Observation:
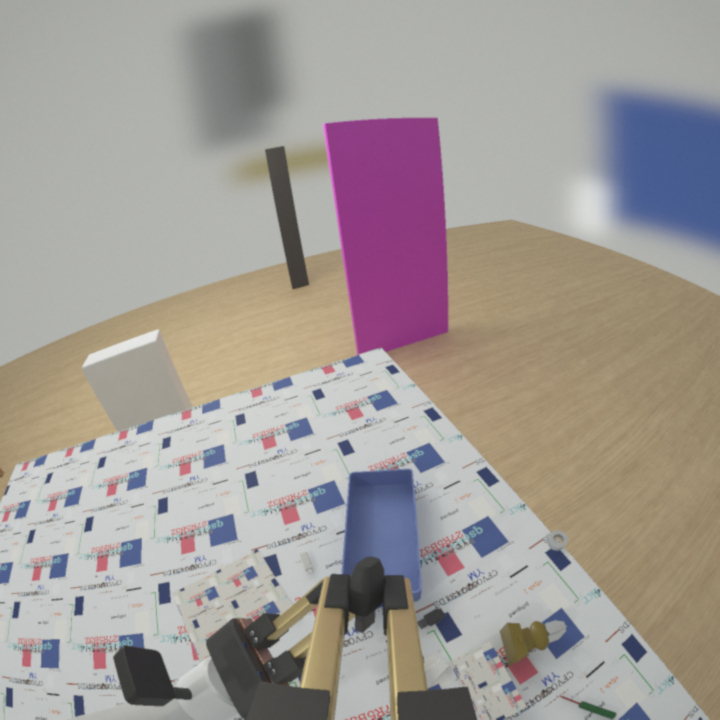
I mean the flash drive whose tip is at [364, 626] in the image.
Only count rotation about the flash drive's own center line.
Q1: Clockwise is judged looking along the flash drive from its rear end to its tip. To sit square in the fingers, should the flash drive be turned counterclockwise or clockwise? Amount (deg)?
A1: Counterclockwise, 30°

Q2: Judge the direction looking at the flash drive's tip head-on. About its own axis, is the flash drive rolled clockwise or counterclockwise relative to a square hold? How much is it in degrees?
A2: Counterclockwise, 30°

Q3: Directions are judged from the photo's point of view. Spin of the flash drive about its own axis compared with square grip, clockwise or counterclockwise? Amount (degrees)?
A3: Clockwise, 30°

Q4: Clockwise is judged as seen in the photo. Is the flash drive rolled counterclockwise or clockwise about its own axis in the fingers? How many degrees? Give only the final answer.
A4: Clockwise, 30°
